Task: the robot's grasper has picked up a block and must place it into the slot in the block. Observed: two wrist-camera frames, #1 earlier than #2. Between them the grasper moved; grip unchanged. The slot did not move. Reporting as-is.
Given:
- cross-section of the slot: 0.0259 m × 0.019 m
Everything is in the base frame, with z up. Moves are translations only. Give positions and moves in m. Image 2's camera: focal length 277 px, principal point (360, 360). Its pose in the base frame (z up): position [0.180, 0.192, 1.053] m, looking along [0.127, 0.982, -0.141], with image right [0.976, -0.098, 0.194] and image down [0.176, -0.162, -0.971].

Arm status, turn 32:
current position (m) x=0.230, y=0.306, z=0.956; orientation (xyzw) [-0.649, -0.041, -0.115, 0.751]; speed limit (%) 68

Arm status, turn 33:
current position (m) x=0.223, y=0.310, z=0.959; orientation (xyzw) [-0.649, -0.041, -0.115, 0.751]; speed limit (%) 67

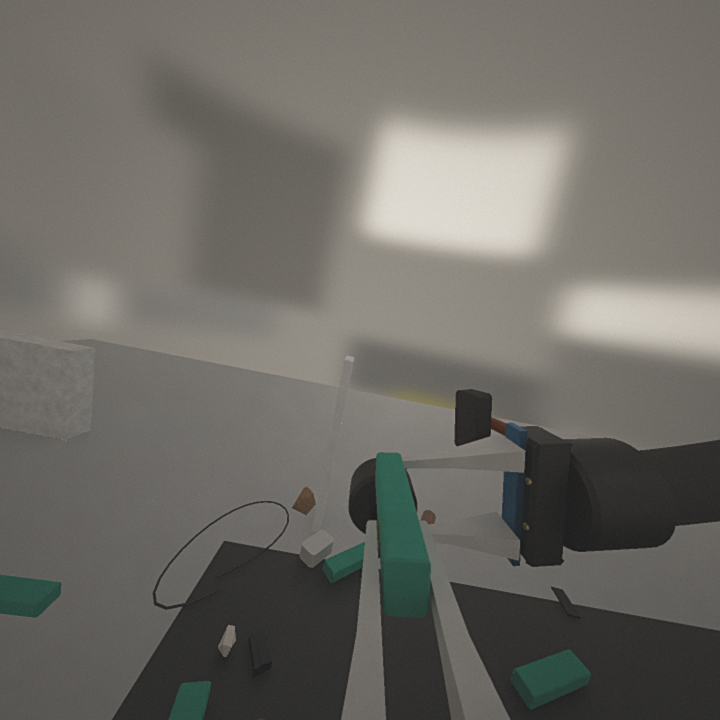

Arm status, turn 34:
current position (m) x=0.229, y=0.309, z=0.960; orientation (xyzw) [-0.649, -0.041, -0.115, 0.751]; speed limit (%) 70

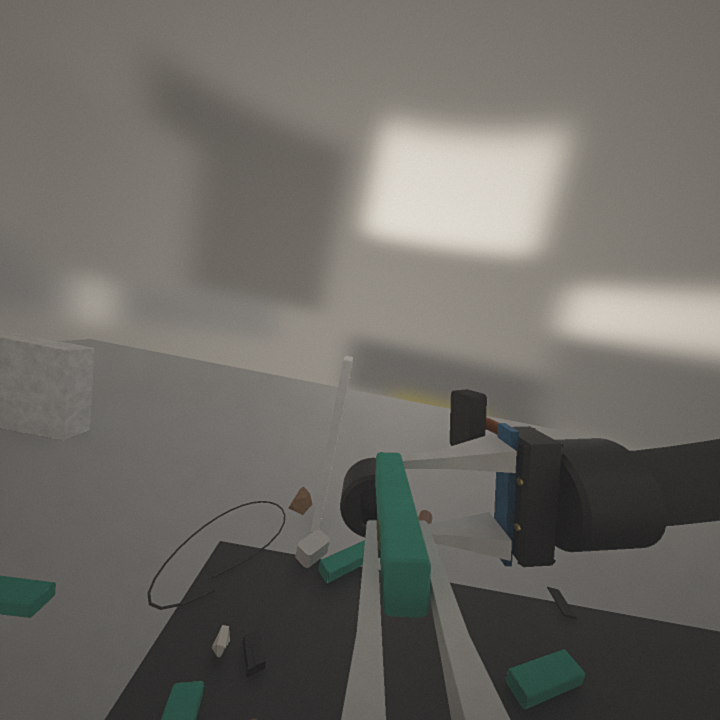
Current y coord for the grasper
0.309

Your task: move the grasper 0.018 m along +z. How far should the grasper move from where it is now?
x=0.000, y=0.000, z=0.018

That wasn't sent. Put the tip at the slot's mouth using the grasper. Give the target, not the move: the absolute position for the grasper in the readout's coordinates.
x=0.227, y=0.309, z=0.929

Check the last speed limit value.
70%
